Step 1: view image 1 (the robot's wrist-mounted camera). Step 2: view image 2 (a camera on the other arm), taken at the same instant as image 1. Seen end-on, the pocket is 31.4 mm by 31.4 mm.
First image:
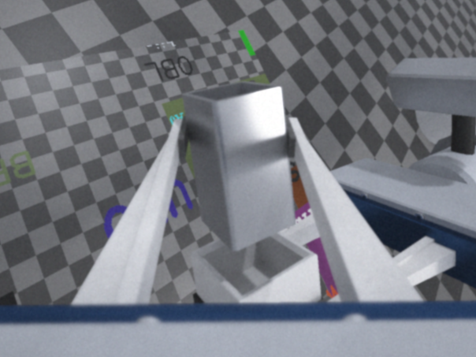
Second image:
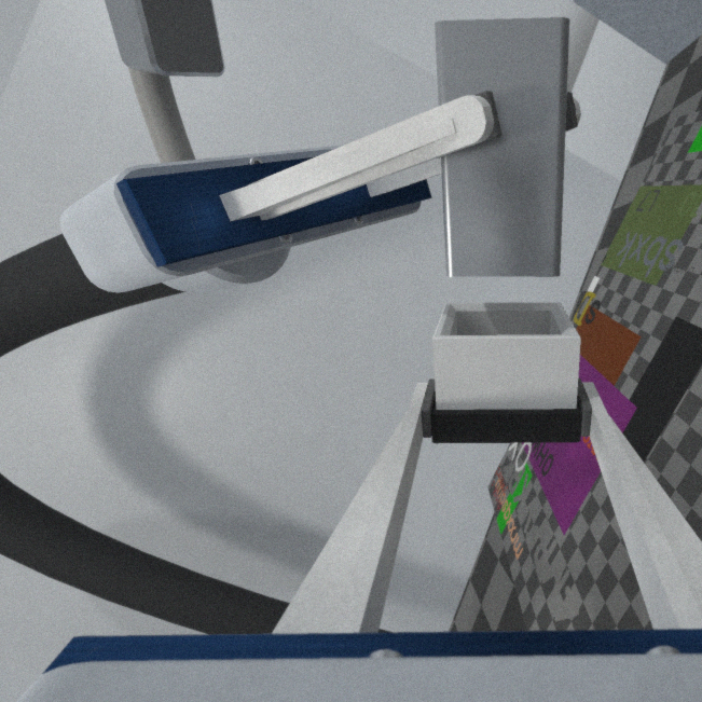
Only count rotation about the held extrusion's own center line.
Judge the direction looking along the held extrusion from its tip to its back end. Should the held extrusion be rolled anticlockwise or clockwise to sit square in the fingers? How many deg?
Anticlockwise, 28 deg
